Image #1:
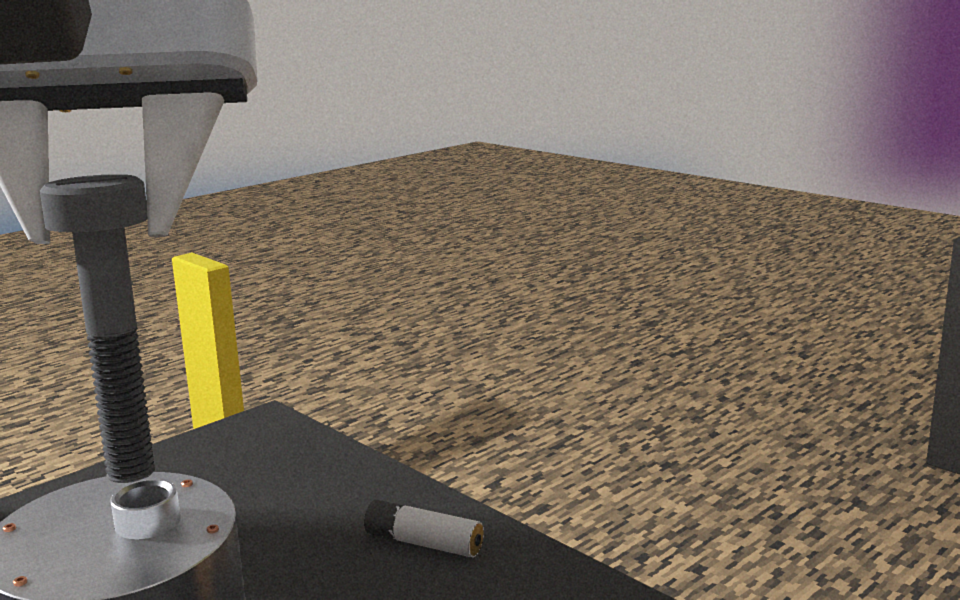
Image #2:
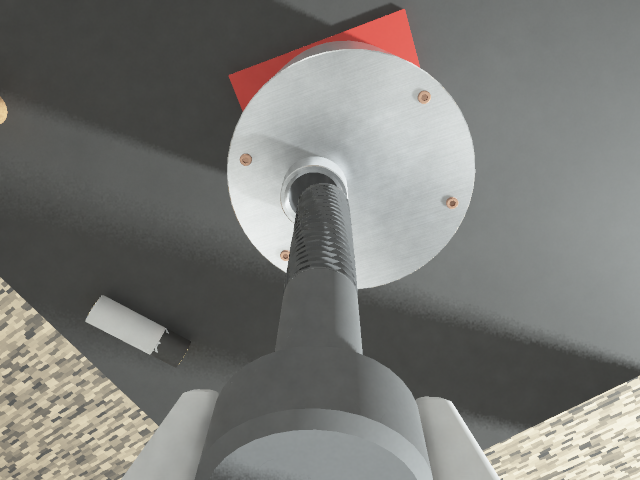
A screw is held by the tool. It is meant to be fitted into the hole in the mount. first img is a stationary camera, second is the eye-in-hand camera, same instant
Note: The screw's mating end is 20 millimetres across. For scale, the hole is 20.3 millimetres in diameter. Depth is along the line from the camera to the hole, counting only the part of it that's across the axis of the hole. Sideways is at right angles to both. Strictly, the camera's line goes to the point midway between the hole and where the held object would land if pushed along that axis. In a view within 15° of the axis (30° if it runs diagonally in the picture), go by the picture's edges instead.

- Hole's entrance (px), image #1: (143, 493)
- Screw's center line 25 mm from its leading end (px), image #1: (123, 417)
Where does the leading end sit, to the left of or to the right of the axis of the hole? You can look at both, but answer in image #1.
Left
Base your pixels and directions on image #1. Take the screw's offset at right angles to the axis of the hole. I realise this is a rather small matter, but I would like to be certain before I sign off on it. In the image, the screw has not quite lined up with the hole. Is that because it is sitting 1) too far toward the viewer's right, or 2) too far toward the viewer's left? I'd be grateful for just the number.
2
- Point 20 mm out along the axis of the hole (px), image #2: (312, 216)
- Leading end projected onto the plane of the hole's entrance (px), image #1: (134, 494)
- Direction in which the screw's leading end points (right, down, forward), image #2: [0.02, -0.44, 0.90]
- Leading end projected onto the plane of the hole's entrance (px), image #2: (323, 198)
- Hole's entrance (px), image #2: (314, 198)
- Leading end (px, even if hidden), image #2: (323, 206)
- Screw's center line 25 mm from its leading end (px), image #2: (322, 235)
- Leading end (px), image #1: (131, 473)
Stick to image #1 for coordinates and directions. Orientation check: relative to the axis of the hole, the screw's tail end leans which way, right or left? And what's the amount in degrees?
1° right
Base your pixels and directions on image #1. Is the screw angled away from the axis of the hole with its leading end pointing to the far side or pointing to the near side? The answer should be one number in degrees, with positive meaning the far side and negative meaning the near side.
-3
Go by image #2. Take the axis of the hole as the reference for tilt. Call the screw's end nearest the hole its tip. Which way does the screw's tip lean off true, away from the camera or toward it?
Toward
